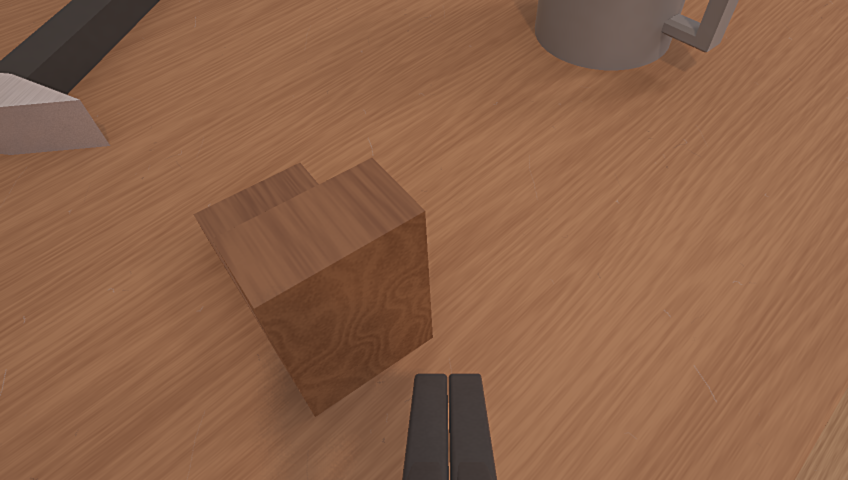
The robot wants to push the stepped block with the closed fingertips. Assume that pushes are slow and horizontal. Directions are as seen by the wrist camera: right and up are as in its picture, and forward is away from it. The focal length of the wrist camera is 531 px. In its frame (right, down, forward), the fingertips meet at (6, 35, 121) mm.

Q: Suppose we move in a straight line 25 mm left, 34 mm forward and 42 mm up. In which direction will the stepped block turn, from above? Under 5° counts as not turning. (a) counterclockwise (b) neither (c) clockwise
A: a

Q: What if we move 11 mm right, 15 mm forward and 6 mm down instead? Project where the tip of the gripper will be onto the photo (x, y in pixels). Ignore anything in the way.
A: (486, 398)

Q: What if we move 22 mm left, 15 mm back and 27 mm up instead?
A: (339, 279)

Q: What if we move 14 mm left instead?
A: (387, 391)

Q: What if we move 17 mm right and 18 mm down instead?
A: (521, 468)
